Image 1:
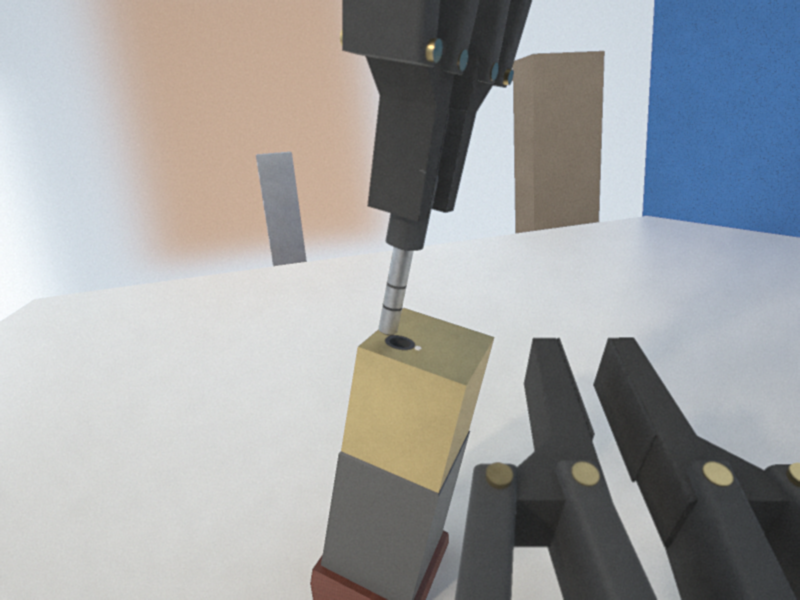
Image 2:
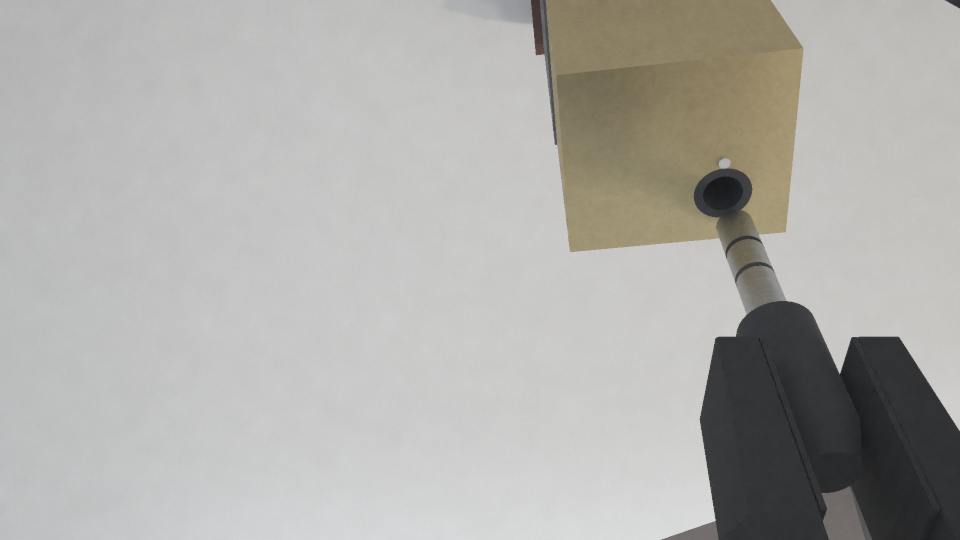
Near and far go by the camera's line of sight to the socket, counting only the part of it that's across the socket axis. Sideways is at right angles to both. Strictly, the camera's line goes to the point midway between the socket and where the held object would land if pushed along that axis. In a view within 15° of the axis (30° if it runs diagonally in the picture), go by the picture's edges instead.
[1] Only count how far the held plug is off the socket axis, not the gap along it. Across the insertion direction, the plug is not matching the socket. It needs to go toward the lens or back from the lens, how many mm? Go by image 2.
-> Toward the lens, 5 mm.

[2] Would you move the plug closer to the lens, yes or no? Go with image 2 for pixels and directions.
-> Yes
